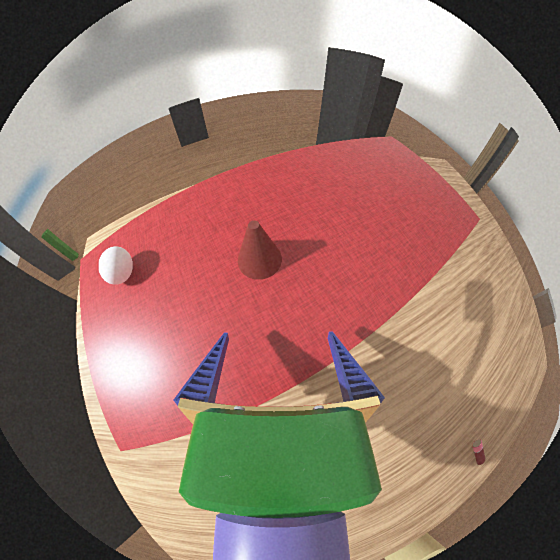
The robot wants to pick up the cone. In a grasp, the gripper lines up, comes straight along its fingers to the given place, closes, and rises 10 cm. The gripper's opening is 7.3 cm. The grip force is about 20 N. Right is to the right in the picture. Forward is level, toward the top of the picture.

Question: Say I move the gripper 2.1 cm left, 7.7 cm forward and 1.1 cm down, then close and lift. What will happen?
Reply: It's held firmly, and lifts cleanly.

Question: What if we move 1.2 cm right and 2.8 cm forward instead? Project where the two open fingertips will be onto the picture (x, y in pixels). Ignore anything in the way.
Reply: (246, 299) and (340, 298)

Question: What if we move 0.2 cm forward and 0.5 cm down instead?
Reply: (230, 334) and (326, 333)

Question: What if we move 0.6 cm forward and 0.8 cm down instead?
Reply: (231, 329) and (325, 328)

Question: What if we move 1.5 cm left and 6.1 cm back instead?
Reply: (207, 413) and (308, 417)
